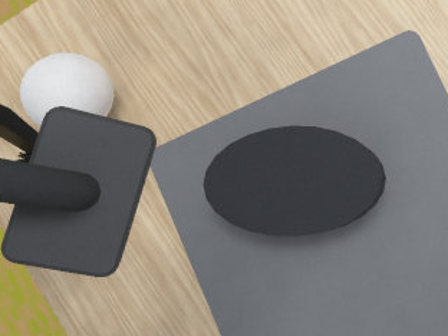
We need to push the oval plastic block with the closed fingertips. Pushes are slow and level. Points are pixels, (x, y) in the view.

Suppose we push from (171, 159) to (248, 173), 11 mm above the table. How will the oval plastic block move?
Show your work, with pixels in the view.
In the view, it goes mostly right.
The center of mass is at (297, 181).
The push's line passes through the center of mass.
Pushing right, through the center of mass, slides it with almost no turn.
Answer: It slides along with almost no turn.
